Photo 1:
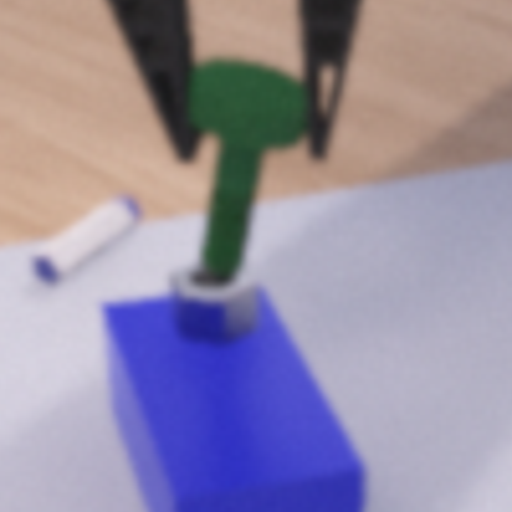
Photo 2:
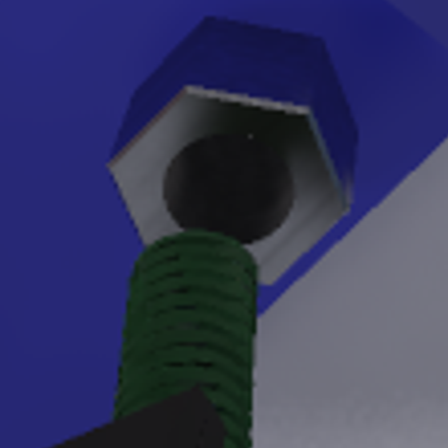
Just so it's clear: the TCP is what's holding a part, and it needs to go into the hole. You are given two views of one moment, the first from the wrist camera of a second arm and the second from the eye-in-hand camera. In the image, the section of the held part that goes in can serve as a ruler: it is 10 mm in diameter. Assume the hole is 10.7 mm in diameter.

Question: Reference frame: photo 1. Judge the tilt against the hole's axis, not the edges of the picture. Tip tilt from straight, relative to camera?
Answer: 2° away from the camera.
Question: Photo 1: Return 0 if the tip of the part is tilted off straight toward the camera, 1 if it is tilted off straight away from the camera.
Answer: 1
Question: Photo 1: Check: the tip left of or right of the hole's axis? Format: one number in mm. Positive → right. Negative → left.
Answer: 2
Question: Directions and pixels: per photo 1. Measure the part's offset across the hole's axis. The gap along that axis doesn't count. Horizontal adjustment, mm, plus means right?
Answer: -2 mm
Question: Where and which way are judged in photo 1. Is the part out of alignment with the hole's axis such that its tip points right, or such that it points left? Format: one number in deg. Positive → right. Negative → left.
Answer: -11
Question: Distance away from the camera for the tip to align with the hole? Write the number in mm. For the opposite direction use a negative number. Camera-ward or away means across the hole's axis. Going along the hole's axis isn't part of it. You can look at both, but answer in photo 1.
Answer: 4
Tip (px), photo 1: x=221, y=263
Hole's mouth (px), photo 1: x=213, y=278
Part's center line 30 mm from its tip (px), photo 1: x=245, y=129
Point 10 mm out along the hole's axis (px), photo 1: x=211, y=235
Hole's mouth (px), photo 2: x=228, y=190
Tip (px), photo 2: x=195, y=272
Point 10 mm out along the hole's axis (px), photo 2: x=209, y=273
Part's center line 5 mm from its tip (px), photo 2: x=190, y=325
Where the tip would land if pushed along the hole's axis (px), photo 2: x=205, y=229
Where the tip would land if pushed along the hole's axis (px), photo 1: x=222, y=285
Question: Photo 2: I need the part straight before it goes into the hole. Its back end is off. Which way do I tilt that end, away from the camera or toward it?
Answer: Toward the camera.
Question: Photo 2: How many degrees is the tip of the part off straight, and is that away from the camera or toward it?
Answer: 9°, toward the camera
